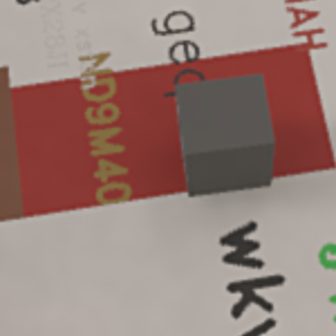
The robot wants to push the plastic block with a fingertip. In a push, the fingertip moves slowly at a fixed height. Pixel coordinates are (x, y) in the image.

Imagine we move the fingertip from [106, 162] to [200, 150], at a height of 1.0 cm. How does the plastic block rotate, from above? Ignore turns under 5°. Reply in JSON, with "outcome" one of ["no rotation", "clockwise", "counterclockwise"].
{"outcome": "no rotation"}
